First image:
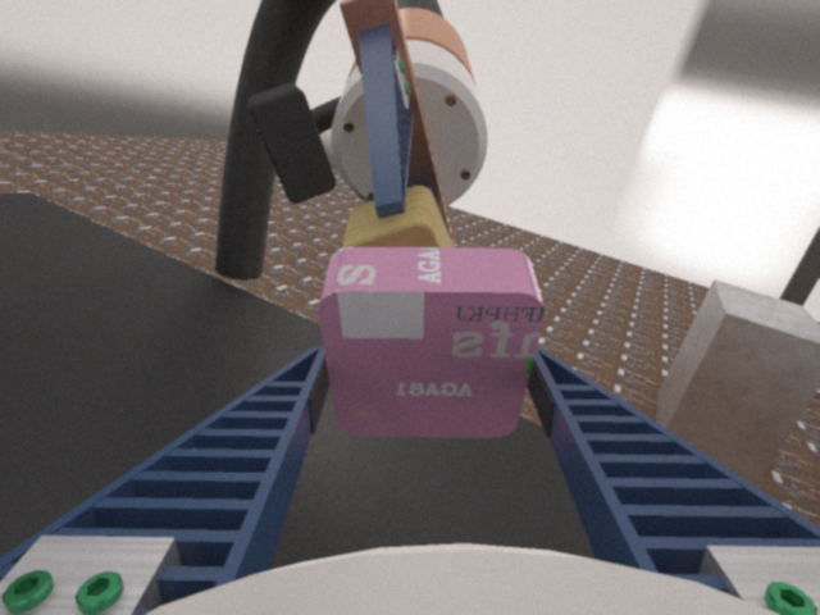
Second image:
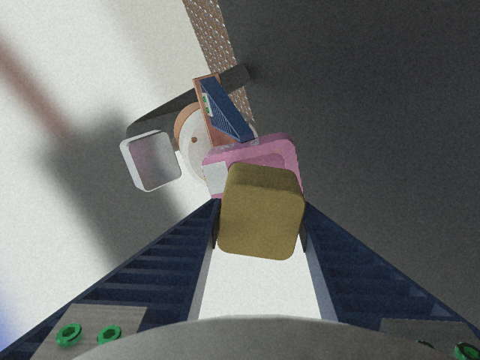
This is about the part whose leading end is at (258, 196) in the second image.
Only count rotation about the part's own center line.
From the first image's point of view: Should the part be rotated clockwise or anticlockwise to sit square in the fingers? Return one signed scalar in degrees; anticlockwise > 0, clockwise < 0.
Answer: -7.4
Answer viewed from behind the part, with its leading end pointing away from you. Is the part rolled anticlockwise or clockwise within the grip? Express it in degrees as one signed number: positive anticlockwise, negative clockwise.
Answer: -7.4
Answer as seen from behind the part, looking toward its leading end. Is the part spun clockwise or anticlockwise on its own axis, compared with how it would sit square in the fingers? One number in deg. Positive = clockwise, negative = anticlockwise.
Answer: +7.4
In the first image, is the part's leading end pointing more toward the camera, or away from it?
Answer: toward
